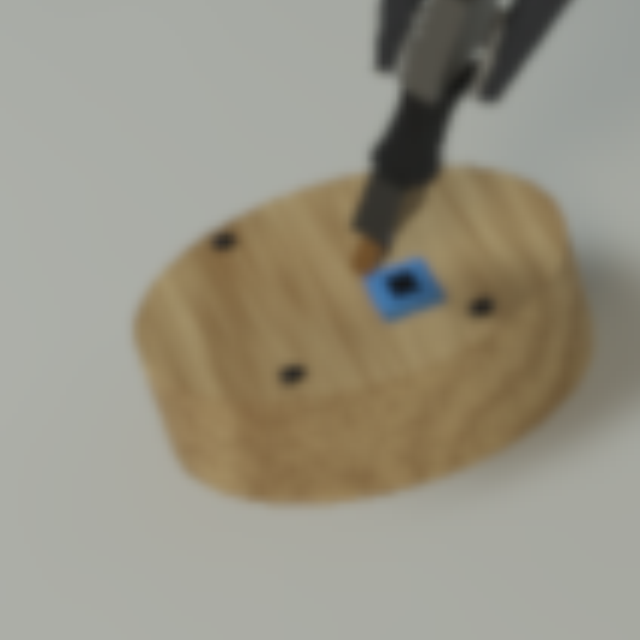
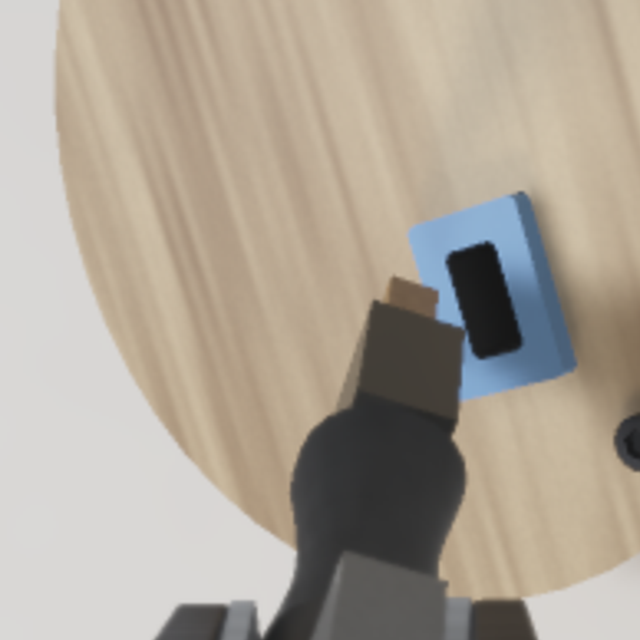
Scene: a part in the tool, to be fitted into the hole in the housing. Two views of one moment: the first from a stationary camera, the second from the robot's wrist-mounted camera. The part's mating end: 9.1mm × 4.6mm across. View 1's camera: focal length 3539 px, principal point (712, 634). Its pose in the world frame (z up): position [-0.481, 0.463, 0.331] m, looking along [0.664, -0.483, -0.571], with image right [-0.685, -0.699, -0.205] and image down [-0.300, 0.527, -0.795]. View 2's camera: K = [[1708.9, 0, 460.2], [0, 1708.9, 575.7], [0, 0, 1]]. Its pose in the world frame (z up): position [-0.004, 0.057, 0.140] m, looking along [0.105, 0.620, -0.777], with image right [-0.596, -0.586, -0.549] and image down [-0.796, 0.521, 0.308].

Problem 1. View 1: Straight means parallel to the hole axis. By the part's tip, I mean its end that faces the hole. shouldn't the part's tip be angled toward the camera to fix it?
yes

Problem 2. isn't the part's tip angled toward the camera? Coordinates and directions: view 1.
no

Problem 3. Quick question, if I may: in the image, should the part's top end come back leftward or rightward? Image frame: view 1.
It should come back 26° leftward.

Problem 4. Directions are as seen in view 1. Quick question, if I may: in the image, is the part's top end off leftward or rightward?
It is off 26° rightward.

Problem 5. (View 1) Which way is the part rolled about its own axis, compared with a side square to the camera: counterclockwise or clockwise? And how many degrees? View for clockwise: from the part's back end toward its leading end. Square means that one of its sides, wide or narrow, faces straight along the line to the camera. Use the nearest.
Can't tell exactly from this view: somewhere between 33° clockwise and 26° counterclockwise. I'd look again from closer, or from another side.

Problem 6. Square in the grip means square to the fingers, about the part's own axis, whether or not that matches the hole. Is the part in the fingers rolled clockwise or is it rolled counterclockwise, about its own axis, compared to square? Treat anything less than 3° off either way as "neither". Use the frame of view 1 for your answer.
Clockwise

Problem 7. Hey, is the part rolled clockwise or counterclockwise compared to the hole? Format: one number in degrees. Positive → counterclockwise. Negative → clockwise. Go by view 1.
-43

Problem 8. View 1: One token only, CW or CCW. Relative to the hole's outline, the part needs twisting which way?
CCW
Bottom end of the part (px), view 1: (369, 262)
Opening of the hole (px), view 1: (402, 284)
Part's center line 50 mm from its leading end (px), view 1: (437, 75)
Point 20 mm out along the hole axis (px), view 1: (375, 194)
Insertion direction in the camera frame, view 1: [0.21, 0.79, 0.57]
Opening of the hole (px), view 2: (484, 301)
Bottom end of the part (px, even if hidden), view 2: (400, 323)
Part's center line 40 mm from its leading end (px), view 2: (365, 576)
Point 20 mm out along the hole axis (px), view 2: (354, 345)
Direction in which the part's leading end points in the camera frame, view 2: [0.03, -0.57, 0.82]
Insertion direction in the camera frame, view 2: [0.55, -0.31, 0.78]
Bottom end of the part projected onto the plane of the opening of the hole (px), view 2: (441, 309)
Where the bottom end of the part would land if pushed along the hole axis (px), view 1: (378, 291)

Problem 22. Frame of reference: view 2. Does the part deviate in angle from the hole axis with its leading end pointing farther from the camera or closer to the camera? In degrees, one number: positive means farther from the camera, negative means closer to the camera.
+24

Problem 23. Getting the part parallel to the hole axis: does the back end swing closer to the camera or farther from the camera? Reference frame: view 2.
Farther
